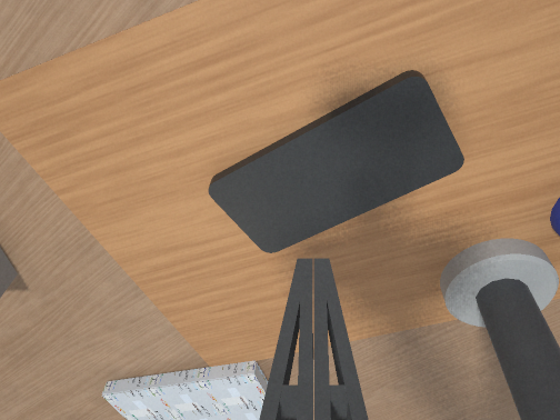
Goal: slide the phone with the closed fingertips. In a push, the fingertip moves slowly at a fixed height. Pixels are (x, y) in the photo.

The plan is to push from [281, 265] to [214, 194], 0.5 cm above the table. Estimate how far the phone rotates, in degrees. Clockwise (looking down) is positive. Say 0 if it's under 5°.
29
